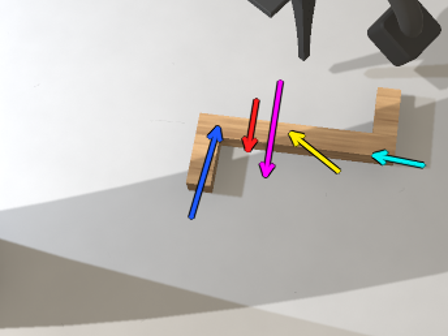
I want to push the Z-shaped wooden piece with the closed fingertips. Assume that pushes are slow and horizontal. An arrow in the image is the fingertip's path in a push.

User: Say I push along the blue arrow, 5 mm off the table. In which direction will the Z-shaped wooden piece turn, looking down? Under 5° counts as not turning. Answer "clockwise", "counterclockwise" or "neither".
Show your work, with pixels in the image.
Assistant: The push goes from (191, 217) to (217, 128).
In the image, it goes mostly up.
The center of mass is at (296, 139).
The push's line passes left of the center of mass.
Pushing up, left of the center of mass, turns it clockwise.
Answer: clockwise
